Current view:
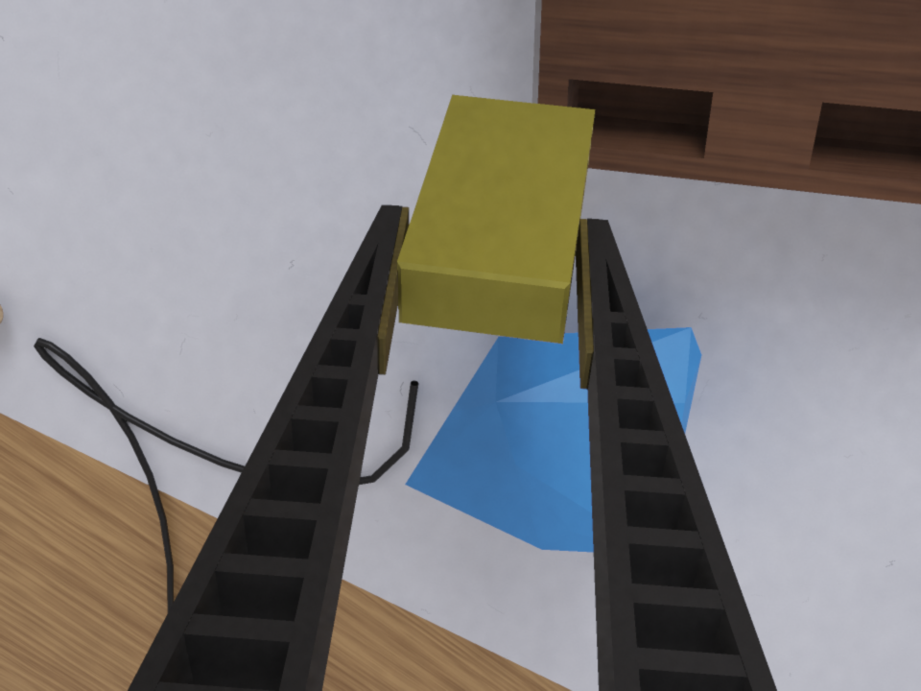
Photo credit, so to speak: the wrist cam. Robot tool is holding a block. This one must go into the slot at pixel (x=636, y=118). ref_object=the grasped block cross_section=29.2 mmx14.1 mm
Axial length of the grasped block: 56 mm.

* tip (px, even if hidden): [521, 129]
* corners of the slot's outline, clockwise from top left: [568, 79], [713, 92], [703, 158], [565, 143]
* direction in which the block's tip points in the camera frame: [0.16, -0.68, 0.71]
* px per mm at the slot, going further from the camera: 4.4
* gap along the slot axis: 13.3 mm
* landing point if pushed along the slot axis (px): [533, 104]
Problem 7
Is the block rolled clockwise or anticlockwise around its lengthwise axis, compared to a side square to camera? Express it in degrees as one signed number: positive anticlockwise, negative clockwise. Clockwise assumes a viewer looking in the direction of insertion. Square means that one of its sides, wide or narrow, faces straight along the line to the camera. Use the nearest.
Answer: 8
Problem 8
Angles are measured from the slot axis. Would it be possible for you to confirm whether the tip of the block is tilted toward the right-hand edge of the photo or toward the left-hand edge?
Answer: It is tilted toward the left-hand edge.
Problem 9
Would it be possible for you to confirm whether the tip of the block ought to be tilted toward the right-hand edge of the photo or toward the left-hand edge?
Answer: It ought to be tilted toward the right-hand edge.
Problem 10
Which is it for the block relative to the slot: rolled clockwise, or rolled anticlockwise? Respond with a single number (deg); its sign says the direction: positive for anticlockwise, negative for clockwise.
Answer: -3
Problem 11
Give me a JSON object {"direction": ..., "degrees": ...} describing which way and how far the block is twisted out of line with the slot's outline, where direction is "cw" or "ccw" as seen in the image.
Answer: {"direction": "cw", "degrees": 3}
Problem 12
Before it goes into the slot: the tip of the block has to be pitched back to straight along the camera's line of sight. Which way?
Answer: Away from the lens
